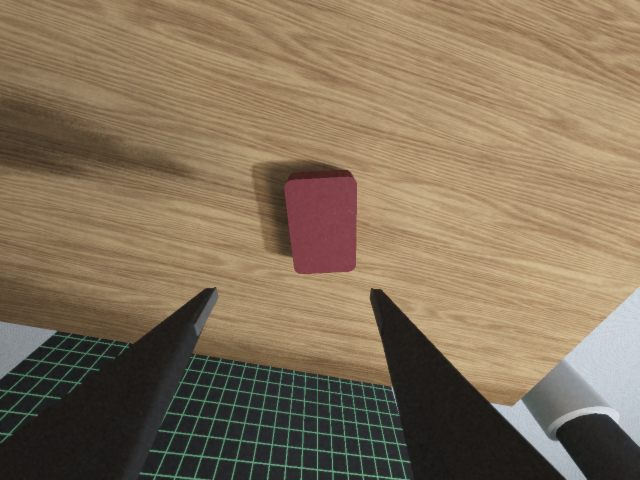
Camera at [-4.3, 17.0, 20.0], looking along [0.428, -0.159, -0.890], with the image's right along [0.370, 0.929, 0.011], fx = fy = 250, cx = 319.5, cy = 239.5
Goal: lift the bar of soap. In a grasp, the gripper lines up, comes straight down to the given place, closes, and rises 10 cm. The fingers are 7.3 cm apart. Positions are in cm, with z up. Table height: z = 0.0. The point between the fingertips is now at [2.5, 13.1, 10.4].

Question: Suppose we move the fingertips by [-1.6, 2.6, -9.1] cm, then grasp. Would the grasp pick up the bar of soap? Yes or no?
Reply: Yes
